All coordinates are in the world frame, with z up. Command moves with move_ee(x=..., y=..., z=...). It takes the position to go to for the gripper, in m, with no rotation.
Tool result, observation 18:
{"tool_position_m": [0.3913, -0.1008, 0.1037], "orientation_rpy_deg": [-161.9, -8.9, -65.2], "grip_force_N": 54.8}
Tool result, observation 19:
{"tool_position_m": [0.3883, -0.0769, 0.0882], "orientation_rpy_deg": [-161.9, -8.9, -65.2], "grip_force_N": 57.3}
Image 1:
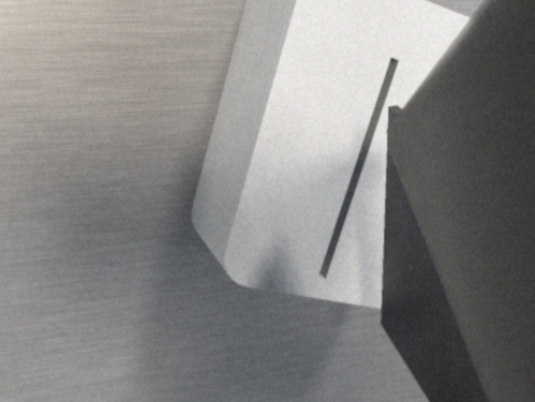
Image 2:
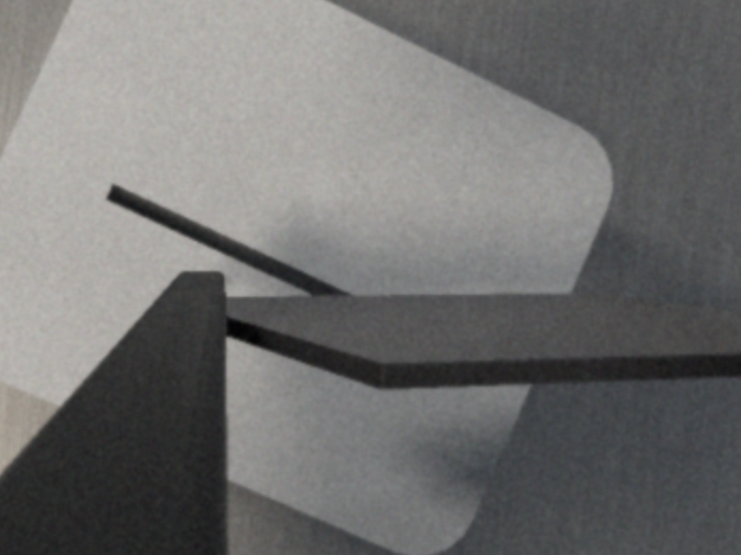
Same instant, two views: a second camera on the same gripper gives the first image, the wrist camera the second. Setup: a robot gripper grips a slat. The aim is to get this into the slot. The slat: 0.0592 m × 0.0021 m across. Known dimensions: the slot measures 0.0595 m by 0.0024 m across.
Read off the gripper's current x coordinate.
0.3883 m

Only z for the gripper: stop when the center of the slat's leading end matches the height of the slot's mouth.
move_ee(x=0.3883, y=-0.0769, z=0.0656)

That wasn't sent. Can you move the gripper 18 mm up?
move_ee(x=0.3883, y=-0.0769, z=0.1062)
